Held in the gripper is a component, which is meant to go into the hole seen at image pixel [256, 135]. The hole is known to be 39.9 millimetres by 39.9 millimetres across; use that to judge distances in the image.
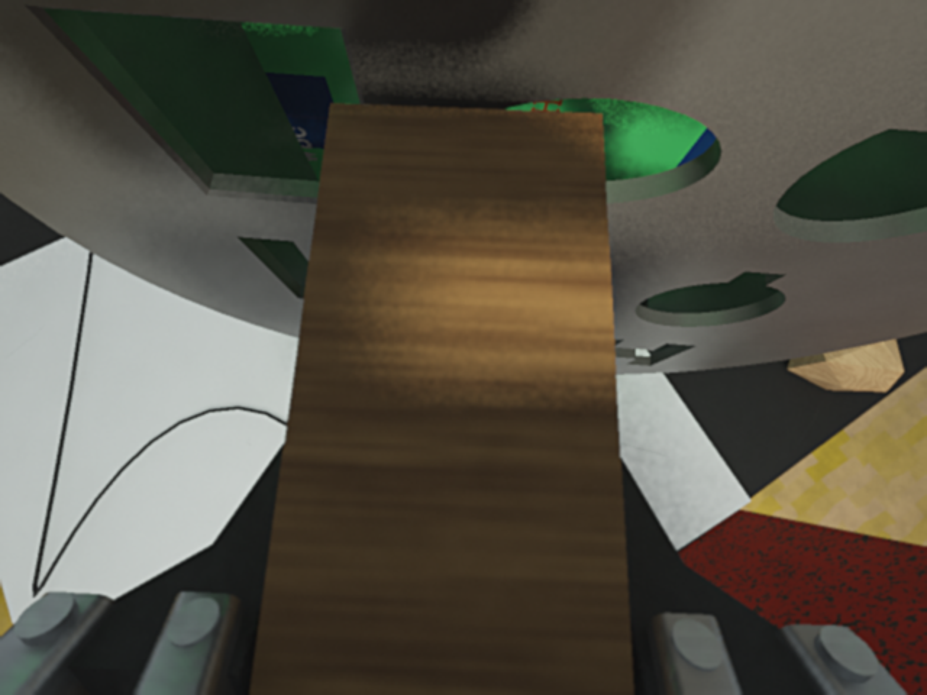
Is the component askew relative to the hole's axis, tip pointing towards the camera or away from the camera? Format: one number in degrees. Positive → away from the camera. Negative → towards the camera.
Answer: 1
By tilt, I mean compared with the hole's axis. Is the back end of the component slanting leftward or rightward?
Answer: It slants rightward.
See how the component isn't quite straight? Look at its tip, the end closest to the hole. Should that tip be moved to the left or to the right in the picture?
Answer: Right
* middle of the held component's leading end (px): (462,185)
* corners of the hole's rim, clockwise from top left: (39,13), (339,35), (385,207), (208,193)
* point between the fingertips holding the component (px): (451,473)
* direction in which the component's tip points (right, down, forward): [0.04, -0.97, 0.25]
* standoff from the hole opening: 3.7 mm
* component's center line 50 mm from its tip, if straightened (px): (437,465)
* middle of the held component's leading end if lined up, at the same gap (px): (252,152)
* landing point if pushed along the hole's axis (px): (464,168)
